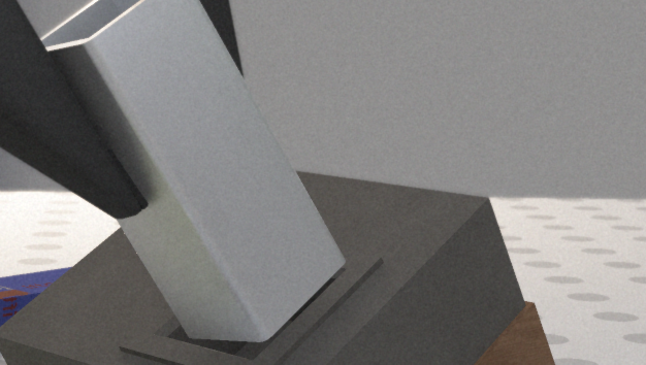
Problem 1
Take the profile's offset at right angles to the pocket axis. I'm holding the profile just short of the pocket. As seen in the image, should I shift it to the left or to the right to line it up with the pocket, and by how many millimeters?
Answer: To the left, 4.0 mm
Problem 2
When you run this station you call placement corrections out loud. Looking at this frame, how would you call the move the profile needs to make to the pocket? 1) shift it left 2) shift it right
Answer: 1
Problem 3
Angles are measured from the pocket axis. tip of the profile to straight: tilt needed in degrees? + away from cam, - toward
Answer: +8.1°
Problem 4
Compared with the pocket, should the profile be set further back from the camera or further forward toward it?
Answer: Further back
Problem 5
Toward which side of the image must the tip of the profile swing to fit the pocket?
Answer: Left
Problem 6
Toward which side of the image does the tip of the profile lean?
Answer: Right
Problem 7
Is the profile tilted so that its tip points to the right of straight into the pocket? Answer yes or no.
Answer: yes
